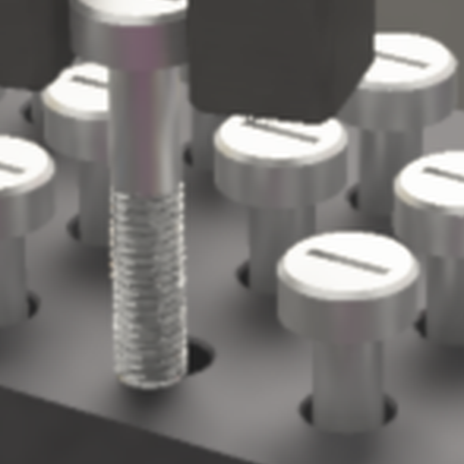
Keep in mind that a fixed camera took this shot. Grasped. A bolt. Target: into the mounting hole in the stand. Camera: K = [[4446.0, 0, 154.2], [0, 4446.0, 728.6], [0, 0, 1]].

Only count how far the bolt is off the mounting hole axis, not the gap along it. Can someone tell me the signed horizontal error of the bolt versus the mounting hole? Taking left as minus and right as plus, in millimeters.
-1 mm
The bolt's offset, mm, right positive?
-1 mm
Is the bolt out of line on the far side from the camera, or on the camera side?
On the camera side, 3 mm.
